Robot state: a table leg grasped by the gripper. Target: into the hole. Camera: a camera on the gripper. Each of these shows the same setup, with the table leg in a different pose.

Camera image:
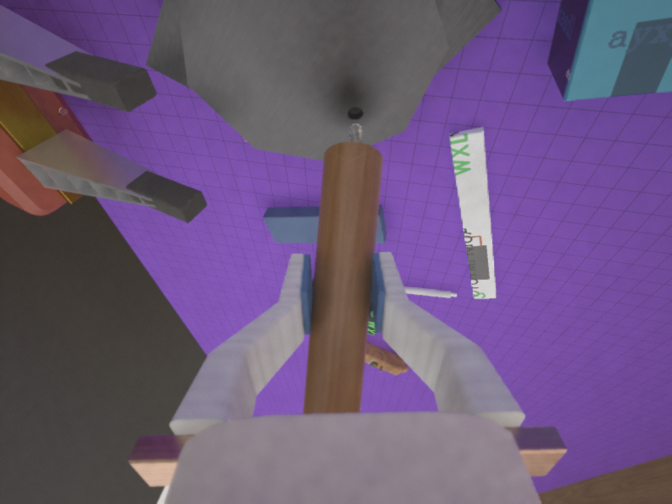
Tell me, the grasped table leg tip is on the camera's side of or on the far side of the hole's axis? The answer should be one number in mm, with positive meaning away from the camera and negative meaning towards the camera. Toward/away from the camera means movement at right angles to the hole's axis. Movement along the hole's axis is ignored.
1.4
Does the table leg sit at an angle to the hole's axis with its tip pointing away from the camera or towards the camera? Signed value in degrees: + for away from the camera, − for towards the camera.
-15
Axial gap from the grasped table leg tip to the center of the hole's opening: 7.4 mm

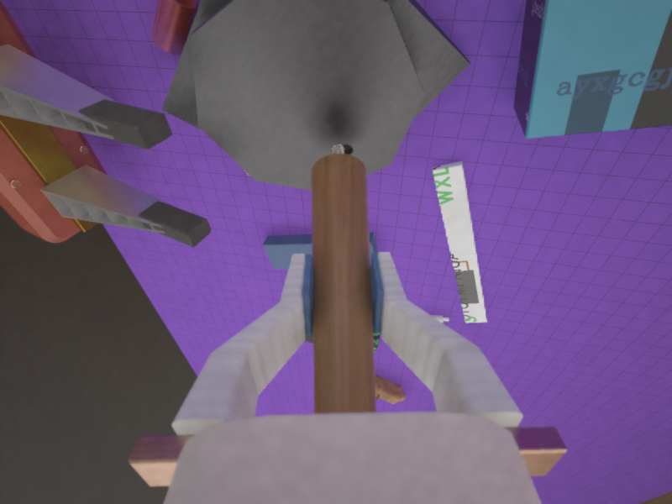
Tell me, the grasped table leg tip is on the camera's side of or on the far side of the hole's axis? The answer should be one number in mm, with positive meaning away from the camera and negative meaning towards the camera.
-6.1
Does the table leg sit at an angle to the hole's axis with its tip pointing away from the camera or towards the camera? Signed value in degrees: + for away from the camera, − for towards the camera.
-8
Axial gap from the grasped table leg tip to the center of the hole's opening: 5.7 mm

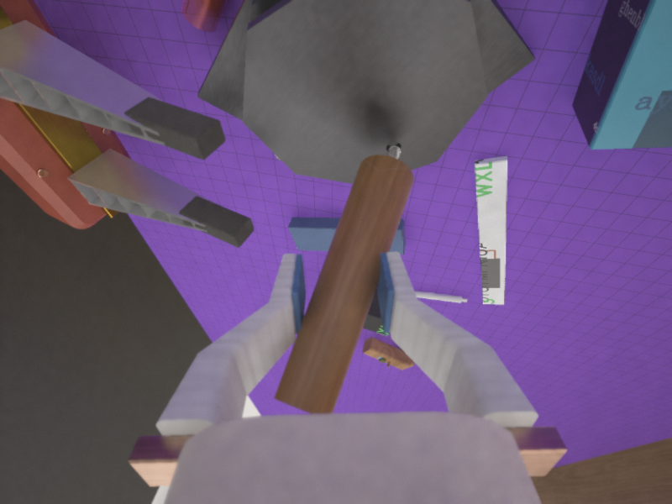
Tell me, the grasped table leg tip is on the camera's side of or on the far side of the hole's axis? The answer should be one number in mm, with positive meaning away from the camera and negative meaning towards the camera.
-2.9
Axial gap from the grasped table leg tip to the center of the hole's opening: 4.5 mm

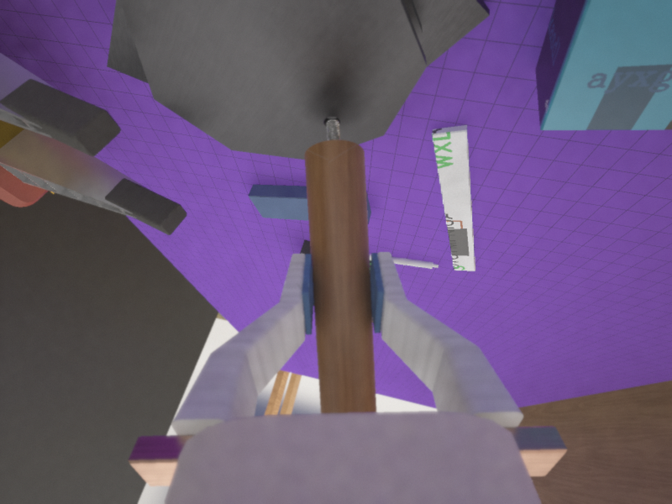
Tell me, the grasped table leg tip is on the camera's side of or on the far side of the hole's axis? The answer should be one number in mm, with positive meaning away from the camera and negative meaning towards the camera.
-0.1
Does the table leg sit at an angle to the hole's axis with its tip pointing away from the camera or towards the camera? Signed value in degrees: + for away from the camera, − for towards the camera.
-5
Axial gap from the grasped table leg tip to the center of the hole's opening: 0.4 mm

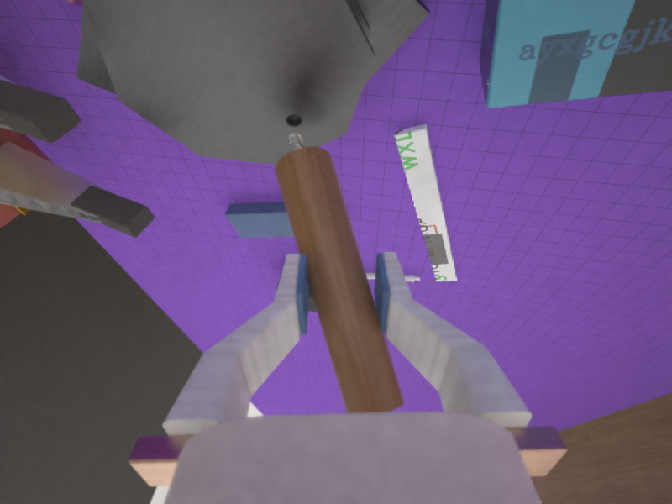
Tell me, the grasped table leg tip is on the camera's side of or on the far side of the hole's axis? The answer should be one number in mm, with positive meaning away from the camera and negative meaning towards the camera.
1.6
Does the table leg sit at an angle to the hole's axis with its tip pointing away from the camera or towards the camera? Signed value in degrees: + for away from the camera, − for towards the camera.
-7
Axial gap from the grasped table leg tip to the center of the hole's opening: 8.0 mm

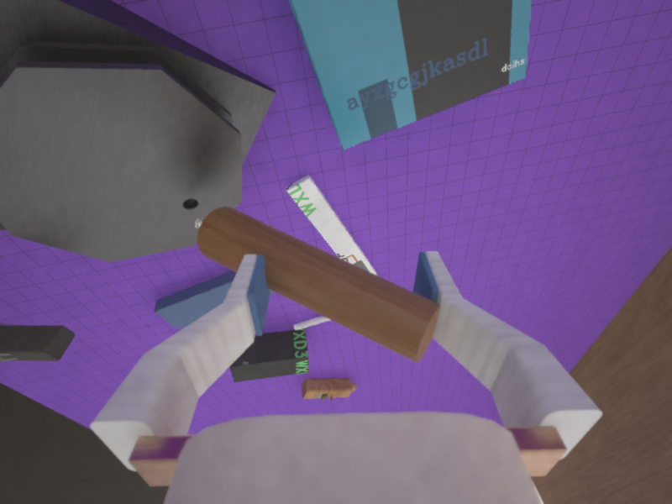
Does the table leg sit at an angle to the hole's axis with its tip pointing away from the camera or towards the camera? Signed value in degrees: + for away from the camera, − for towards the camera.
16
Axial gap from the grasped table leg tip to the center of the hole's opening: 14.8 mm

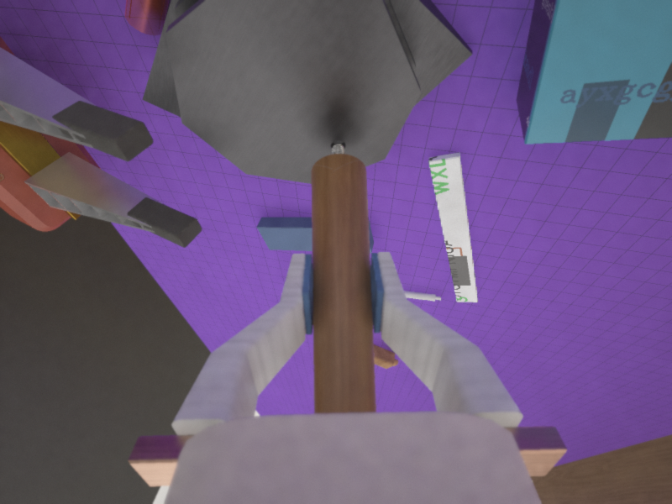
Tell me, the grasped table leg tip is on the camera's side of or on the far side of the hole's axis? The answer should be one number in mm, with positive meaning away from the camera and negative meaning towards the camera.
0.0
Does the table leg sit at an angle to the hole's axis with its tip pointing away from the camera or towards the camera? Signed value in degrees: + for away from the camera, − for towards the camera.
0
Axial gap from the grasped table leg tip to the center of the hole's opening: 1.5 mm

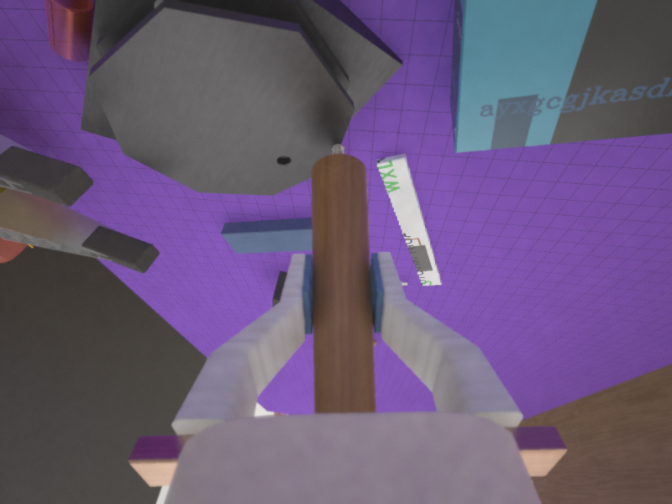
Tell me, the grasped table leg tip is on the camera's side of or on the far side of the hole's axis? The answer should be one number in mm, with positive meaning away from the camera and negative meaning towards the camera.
-6.8
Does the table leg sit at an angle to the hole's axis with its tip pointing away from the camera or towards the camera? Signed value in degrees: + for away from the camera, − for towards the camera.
4
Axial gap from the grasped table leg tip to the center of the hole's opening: 0.9 mm
